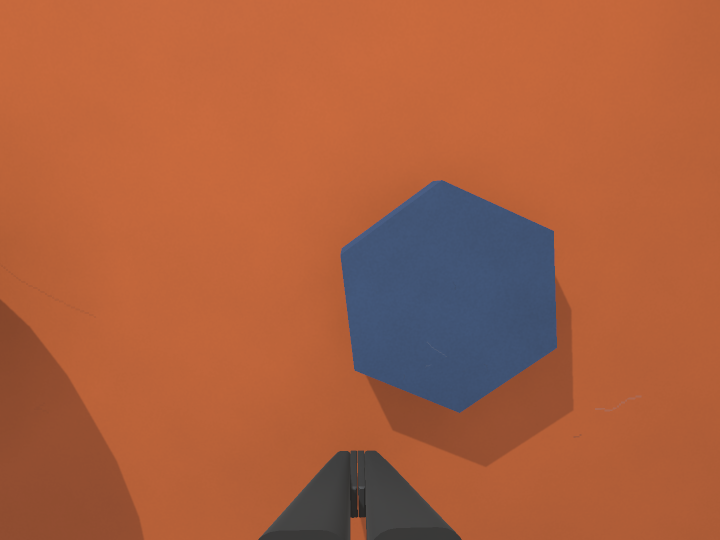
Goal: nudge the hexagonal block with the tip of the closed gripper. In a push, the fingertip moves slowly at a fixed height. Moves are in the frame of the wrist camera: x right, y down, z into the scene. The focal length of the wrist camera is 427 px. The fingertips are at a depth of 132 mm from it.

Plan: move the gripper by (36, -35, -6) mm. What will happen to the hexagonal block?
It slides, and turns counterclockwise by about 30° (seen from above).

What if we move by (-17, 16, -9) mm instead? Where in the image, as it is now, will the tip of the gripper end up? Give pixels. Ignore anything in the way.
(299, 533)

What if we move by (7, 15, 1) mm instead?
(379, 509)
